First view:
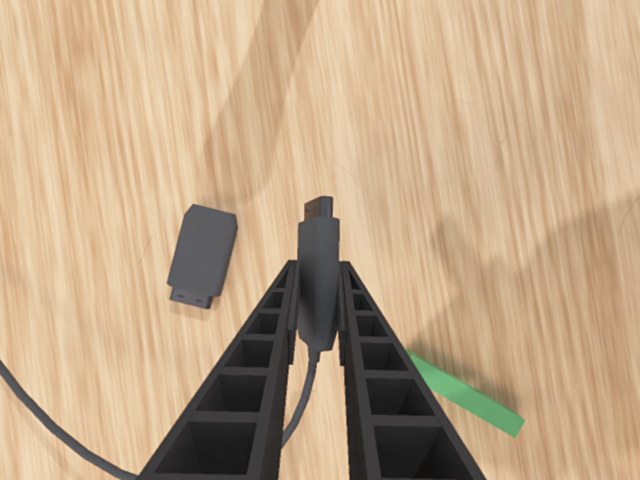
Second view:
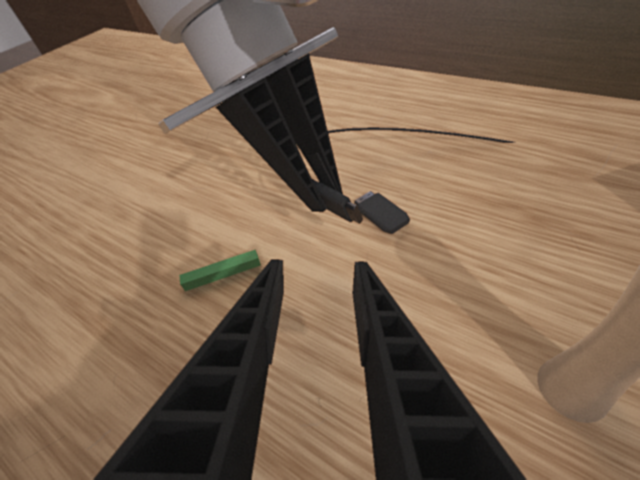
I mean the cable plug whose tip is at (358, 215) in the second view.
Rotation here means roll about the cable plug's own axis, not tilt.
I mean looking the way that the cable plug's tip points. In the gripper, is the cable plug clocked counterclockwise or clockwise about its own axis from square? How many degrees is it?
Clockwise, 18.8°
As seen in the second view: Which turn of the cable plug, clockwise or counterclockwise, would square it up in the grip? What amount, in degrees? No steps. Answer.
Clockwise, 18.8°
